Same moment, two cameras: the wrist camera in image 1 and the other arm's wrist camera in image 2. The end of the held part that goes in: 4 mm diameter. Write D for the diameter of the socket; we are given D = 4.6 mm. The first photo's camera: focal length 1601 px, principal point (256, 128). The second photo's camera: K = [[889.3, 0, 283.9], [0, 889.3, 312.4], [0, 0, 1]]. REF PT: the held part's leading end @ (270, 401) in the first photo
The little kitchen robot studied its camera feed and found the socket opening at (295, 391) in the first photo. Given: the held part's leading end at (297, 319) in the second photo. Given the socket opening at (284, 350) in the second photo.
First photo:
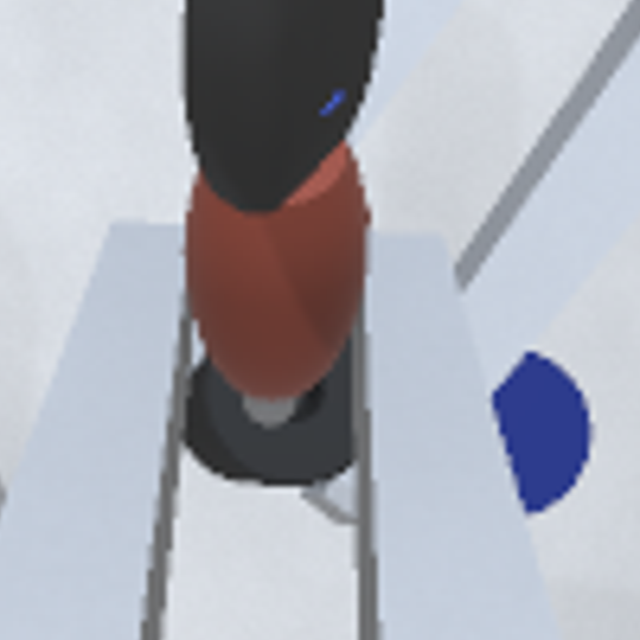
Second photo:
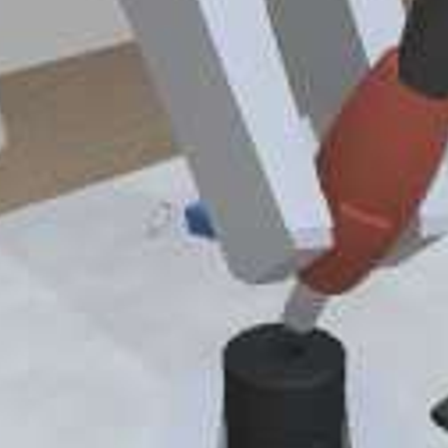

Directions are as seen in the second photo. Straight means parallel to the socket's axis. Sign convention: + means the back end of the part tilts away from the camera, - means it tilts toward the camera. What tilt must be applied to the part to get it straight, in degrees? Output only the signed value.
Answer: +15

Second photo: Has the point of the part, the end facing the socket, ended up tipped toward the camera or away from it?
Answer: Away from it

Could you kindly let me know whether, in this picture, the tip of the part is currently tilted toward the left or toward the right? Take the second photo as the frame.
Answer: The tip is tilted toward the left.

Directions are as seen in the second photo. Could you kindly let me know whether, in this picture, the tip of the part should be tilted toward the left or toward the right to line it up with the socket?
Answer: The tip should be tilted toward the right.

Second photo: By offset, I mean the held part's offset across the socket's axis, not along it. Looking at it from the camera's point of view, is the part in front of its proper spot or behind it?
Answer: behind

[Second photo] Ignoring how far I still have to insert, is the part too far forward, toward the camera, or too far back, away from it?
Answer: It's too far back.
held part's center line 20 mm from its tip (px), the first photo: (275, 265)
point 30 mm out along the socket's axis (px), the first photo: (382, 367)
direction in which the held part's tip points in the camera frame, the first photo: [-0.01, 0.58, 0.82]
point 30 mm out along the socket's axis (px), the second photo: (285, 87)
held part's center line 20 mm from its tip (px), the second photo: (366, 184)
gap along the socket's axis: 3 mm
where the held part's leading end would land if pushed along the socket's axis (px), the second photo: (297, 341)
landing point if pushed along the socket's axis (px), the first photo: (264, 402)

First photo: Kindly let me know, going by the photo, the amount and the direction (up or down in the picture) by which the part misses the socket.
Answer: Down, 1 mm

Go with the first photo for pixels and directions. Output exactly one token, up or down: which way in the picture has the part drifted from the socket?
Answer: down
